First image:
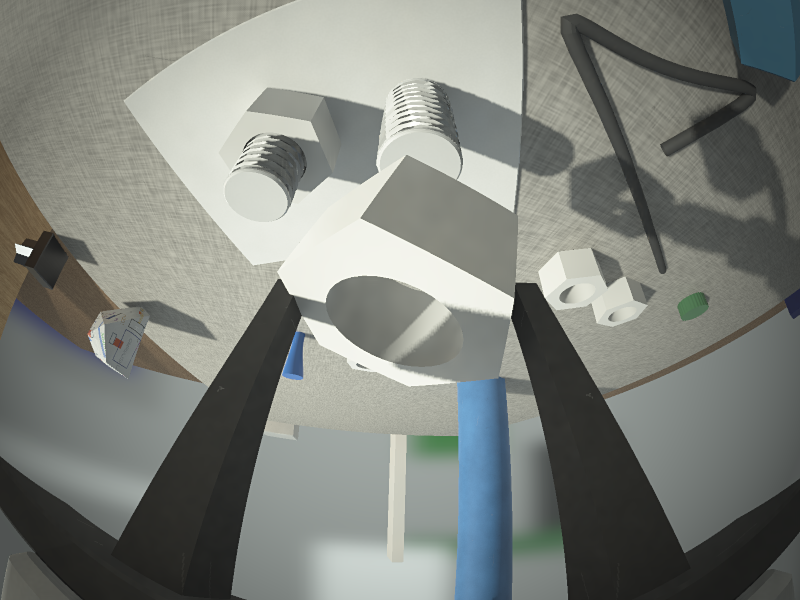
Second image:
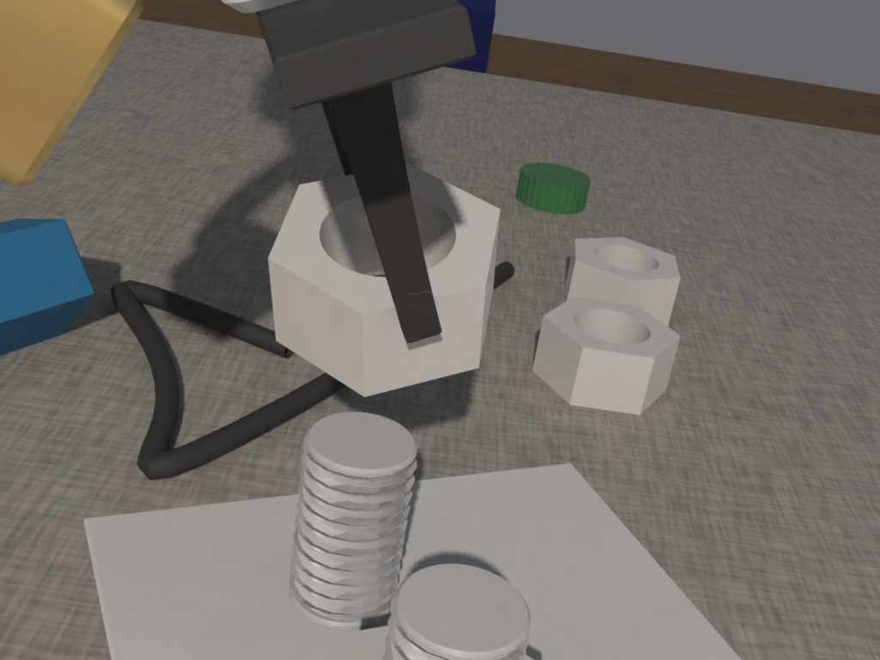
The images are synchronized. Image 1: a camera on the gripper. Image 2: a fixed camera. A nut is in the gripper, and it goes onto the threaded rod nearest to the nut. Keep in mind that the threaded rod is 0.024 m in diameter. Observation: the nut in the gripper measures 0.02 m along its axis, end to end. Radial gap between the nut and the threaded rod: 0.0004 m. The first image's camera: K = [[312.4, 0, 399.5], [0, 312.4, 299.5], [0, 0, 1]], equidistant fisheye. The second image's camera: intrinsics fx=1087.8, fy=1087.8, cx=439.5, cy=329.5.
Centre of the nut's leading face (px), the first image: [421, 252]
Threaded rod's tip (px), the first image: [420, 166]
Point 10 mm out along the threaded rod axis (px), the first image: [421, 190]
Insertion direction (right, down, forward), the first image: [0.03, -0.87, 0.50]
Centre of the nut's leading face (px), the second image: [387, 315]
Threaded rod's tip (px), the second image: [362, 439]
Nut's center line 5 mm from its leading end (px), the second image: [387, 296]
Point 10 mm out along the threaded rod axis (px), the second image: [367, 397]
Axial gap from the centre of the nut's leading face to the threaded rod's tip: 28.4 mm
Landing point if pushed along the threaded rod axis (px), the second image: [370, 439]
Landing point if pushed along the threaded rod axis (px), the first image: [419, 171]

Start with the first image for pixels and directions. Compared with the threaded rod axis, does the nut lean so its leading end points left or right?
Right

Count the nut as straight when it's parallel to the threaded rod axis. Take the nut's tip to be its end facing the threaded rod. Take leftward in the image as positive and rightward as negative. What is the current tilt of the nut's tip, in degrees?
-15.2°

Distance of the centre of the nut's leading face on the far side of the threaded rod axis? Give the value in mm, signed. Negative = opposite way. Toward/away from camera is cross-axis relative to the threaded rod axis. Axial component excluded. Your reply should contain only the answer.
1.8

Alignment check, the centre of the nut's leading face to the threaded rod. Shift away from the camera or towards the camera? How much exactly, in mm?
Towards, 1.8 mm

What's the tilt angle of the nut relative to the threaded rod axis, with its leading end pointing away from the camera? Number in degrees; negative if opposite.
10.8

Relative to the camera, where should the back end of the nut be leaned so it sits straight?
Away from the camera

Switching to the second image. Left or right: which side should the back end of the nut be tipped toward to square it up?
Right

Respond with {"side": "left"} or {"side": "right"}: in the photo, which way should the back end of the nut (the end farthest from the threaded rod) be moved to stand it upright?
{"side": "right"}
